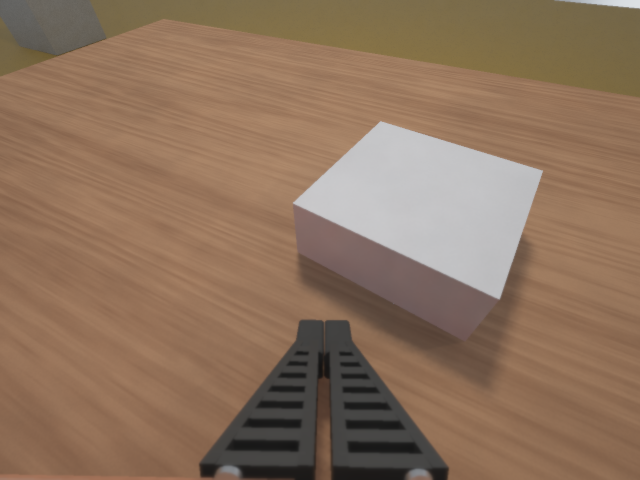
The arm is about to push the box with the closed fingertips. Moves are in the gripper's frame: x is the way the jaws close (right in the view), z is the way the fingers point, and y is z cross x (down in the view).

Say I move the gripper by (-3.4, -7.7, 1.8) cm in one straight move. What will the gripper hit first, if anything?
Nothing
